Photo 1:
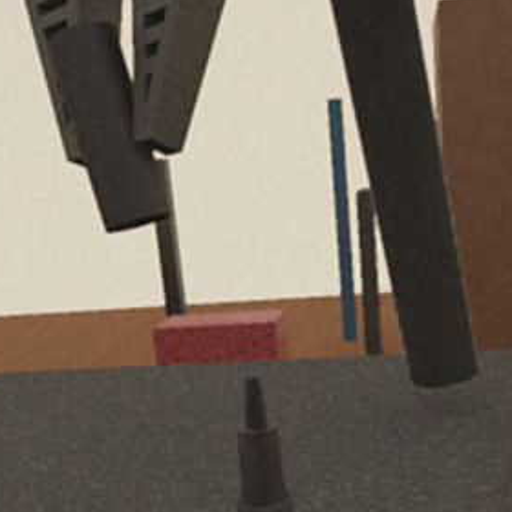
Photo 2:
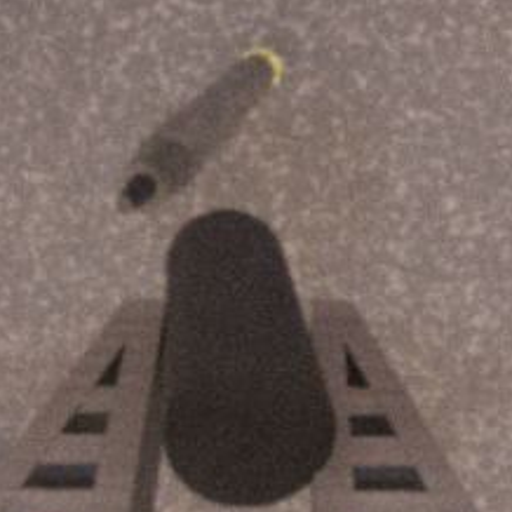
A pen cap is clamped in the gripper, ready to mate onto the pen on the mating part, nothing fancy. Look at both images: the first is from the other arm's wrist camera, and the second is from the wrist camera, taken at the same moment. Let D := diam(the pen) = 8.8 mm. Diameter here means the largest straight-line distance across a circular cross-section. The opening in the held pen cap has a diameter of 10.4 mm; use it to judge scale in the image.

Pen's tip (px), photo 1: (251, 377)
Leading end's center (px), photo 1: (139, 224)
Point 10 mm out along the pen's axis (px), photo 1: (246, 324)
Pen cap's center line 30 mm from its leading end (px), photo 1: (90, 64)
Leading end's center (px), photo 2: (225, 264)
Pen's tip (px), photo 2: (124, 205)
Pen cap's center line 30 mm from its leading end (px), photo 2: (245, 400)
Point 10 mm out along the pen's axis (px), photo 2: (102, 227)
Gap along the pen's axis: 29.2 mm
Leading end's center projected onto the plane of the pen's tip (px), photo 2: (263, 192)
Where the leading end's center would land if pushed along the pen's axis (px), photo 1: (159, 374)
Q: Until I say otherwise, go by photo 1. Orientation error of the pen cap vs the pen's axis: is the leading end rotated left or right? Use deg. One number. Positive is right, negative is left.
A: 10
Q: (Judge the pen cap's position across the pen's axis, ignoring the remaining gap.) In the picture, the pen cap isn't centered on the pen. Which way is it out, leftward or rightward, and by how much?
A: Leftward, 17.4 mm
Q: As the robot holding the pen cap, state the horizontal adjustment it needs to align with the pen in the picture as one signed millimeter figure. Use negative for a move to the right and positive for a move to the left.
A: -17.4 mm
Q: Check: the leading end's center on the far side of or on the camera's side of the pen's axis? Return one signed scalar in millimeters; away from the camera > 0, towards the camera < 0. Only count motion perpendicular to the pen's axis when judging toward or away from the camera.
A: 10.2
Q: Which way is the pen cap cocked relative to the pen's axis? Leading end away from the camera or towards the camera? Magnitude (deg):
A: Towards, 9 degrees
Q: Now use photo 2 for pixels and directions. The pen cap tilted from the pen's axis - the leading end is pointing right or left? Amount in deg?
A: Left, 14 degrees
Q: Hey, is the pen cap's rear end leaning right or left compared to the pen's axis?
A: Right
